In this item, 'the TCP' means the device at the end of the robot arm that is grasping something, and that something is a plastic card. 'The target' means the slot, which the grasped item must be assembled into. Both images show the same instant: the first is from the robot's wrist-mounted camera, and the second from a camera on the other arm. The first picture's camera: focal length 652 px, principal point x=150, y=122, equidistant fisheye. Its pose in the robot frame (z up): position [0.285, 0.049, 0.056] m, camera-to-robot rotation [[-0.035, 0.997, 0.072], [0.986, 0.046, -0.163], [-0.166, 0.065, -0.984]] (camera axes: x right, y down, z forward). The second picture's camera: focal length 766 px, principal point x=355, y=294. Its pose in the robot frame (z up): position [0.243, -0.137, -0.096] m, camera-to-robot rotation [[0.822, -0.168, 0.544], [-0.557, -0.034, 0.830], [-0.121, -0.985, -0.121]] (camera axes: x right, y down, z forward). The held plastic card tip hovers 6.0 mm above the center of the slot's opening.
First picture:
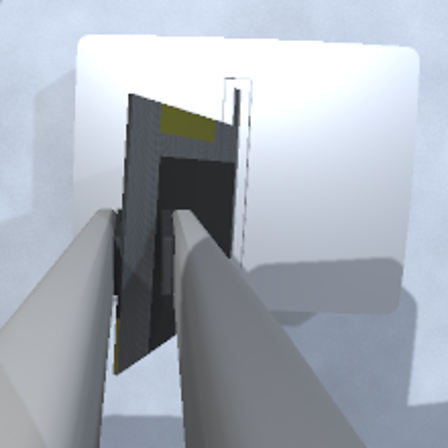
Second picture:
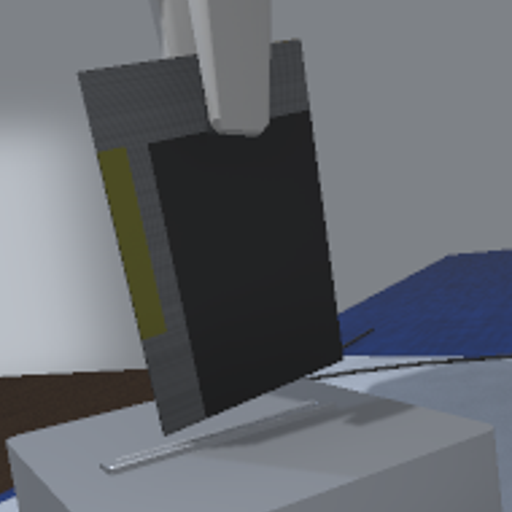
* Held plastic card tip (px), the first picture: x=231, y=213
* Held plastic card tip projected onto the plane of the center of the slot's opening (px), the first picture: x=232, y=209
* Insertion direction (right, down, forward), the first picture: [0.17, -0.07, 0.98]
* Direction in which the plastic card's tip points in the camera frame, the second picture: [0.12, 0.93, 0.36]

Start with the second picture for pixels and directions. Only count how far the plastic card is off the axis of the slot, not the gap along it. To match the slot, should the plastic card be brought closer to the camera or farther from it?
Closer

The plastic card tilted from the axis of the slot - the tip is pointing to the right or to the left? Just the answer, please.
Right

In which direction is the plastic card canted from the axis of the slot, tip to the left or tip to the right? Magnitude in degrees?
2° right
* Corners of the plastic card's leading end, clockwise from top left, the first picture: x=234, y=131, x=237, y=131, x=227, y=294, x=224, y=293
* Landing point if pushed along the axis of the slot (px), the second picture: x=263, y=417
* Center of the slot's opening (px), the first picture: x=233, y=175
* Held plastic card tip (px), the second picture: x=260, y=395
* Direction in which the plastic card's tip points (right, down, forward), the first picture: [0.35, 0.08, 0.93]
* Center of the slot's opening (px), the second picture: x=225, y=428
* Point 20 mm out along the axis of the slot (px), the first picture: x=230, y=185
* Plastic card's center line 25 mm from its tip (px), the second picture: x=244, y=307
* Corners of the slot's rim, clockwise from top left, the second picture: x=122, y=457, x=312, y=403, x=314, y=403, x=123, y=459
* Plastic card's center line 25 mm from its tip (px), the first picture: x=209, y=218

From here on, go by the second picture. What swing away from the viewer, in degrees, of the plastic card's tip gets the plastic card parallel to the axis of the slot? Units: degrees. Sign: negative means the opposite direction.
-14

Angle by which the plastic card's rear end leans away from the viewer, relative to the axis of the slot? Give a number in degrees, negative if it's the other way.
-14

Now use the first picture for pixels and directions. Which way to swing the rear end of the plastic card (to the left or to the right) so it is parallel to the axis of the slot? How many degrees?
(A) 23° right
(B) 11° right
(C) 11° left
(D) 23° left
B

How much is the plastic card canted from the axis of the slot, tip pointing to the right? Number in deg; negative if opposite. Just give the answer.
11

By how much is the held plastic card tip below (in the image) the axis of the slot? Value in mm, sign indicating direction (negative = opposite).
11.0

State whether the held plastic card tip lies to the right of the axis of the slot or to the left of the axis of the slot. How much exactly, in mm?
0.3 mm left
